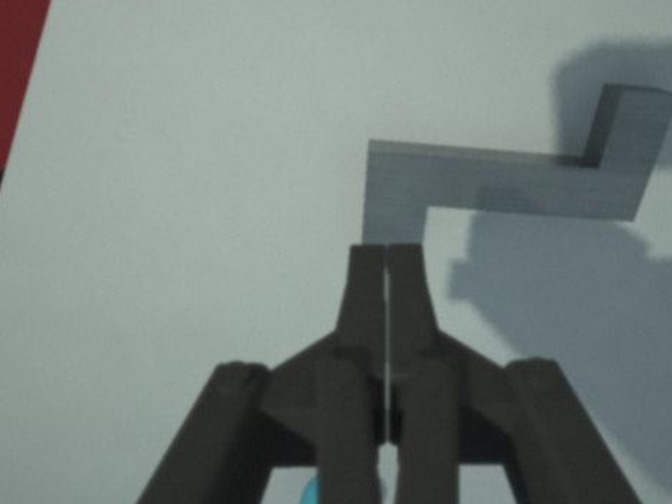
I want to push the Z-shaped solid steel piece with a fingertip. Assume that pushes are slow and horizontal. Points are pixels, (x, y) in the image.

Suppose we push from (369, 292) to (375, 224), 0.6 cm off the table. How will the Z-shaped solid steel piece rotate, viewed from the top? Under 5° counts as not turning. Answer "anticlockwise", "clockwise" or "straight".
clockwise
